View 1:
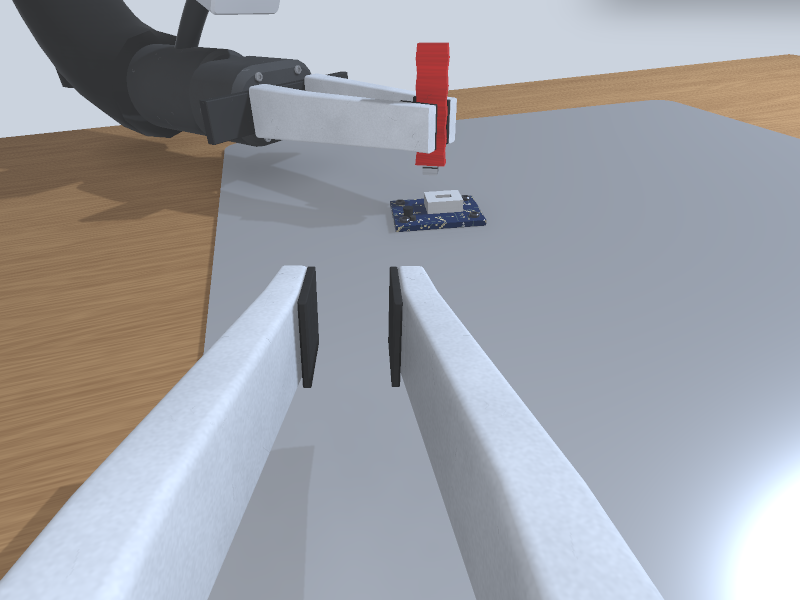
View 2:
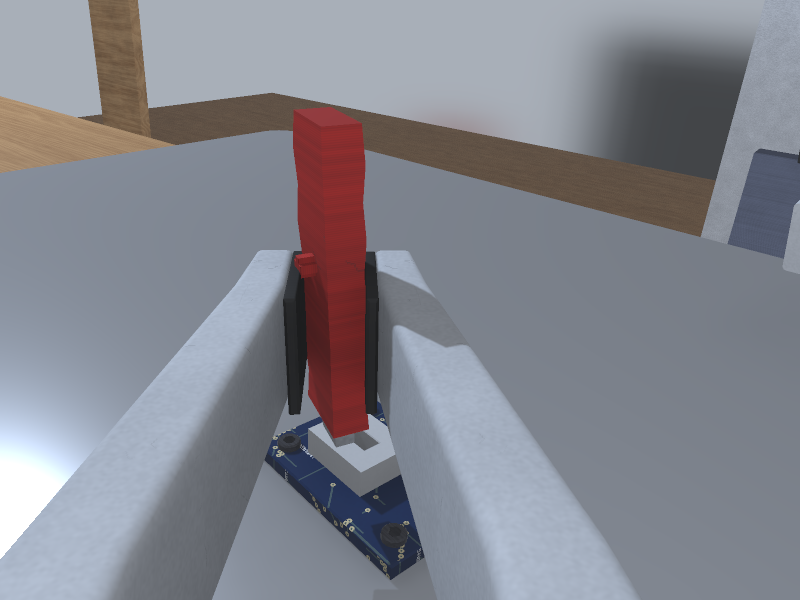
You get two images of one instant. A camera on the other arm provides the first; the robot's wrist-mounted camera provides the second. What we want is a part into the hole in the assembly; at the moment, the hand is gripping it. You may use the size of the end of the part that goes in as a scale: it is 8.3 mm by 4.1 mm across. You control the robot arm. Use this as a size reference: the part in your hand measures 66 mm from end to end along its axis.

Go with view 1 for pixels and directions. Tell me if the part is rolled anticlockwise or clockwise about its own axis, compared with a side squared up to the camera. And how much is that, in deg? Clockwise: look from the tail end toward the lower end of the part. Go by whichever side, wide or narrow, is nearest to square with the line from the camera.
Can't tell exactly from this view: probably between 22.0 degrees clockwise and 10.0 degrees anticlockwise. I'd look again from closer, or from another side.

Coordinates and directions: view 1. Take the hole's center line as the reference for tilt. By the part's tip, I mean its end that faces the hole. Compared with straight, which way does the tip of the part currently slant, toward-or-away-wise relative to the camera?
Toward the camera

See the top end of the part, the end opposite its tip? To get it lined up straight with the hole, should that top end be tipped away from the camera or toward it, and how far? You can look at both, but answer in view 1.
Toward the camera, 2.9 degrees.

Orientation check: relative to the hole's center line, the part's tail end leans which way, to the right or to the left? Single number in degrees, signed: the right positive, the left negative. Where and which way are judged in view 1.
1.1

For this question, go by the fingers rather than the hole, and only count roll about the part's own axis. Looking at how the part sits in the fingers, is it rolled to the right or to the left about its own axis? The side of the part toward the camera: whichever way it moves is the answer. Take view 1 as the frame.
Right

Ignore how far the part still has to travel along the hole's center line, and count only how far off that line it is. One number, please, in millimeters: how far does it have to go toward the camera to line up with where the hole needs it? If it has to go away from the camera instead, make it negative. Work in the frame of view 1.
+9.8 mm

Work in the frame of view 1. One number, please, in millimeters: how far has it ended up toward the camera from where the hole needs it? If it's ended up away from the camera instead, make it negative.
-9.8 mm

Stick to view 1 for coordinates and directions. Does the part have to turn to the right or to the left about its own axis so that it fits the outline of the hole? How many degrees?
17.5 degrees right
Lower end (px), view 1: (430, 174)
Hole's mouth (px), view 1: (443, 195)
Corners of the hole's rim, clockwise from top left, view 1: (434, 195), (450, 193), (451, 196), (436, 198)
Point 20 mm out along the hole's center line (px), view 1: (443, 160)
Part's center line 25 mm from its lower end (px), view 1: (431, 128)
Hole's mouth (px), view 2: (360, 436)
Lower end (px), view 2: (338, 434)
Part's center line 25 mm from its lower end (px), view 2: (334, 330)
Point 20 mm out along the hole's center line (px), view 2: (363, 363)
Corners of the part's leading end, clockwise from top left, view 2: (323, 426), (340, 421), (353, 442), (336, 447)
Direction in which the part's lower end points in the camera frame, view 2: [-0.01, 0.90, 0.44]
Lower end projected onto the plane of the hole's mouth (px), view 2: (337, 468)
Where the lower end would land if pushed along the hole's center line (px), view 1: (430, 189)
